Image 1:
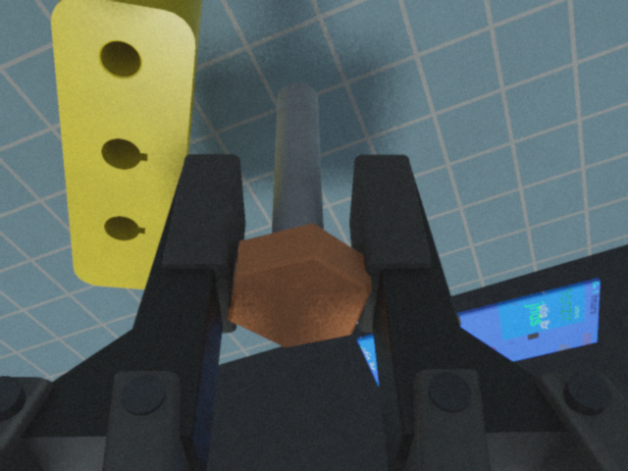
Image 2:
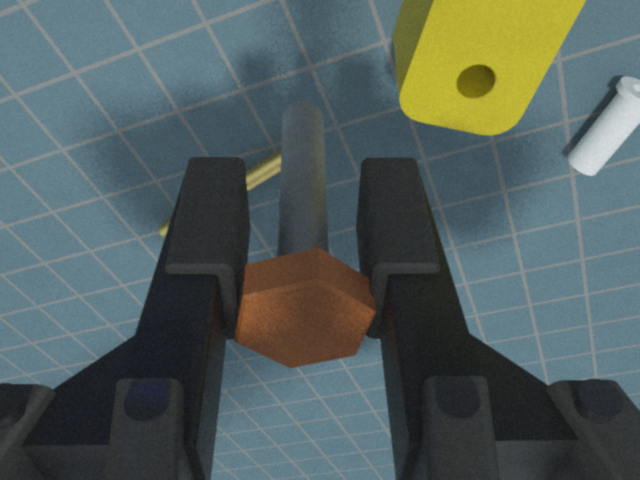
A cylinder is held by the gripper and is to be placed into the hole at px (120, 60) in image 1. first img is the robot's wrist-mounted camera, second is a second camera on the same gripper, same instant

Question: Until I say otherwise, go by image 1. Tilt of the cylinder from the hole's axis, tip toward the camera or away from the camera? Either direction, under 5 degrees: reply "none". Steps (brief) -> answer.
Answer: Tip at (297, 100)
50 mm back along its center line: (297, 299)
If it were straight, that would be at (318, 295)
The difference has a component of 6.1 px away from the camera
At about 4.85 px/mm, that's 6.1 / 4.85 = 1.3 mm
Its rear end leans asin(1.3 / 50) = 1° that way, so its tip points toward the camera
Answer: none
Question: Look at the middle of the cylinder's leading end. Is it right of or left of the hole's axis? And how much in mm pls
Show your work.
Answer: Tip at (297, 100), hole at (120, 60)
Gap along the axis ≈ 16.6 mm
Pushed straight in, it lands at (293, 59)
Its miss has a component of 172.0 px right
Scale that way ≈ 4.75 px/mm
Offset = 172.0 / 4.75 = 36.2 mm
Answer: 36.2 mm right
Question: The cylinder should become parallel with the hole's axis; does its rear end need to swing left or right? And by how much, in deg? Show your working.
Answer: Tip at (297, 100)
50 mm back along its center line: (297, 299)
If it were straight, that would be at (318, 295)
The difference has a component of 18.2 px left
At about 7.08 px/mm, that's 18.2 / 7.08 = 2.6 mm
Its rear end leans asin(2.6 / 50) = 3° that way, so its tip points right
Answer: 3 degrees right
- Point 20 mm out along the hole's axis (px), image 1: (103, 111)
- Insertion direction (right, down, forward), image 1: [-0.08, -0.70, 0.71]
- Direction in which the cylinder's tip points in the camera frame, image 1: [-0.02, -0.71, 0.70]
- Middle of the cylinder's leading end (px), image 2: (303, 118)
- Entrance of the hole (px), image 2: (476, 82)
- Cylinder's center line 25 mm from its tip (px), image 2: (303, 202)
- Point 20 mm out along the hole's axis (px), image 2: (490, 138)
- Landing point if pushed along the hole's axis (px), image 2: (307, 74)
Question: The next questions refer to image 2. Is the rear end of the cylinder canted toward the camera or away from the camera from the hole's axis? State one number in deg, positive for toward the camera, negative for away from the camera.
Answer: 0
